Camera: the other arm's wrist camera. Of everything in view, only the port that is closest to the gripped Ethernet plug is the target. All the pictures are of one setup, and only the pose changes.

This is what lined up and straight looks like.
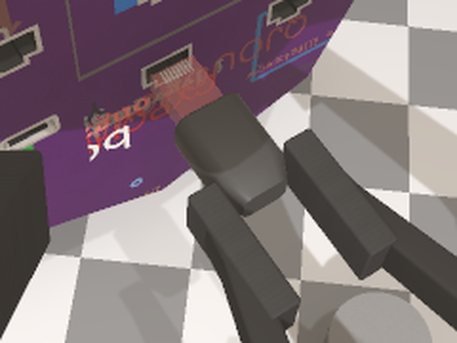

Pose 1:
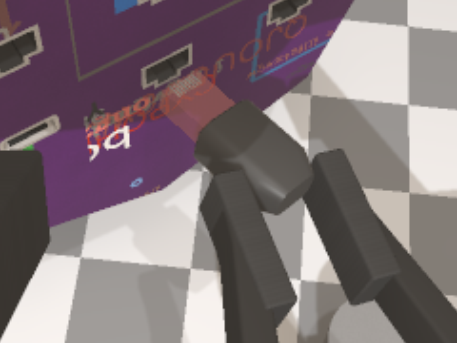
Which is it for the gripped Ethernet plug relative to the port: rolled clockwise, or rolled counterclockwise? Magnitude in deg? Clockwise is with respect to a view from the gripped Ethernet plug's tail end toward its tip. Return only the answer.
Clockwise, 12°

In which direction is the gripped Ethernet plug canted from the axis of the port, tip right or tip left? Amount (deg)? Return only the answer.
Left, 11°

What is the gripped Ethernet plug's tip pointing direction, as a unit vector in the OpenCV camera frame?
[-0.71, -0.62, 0.35]

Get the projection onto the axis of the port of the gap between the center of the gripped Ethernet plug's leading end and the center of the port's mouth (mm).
4.3 mm
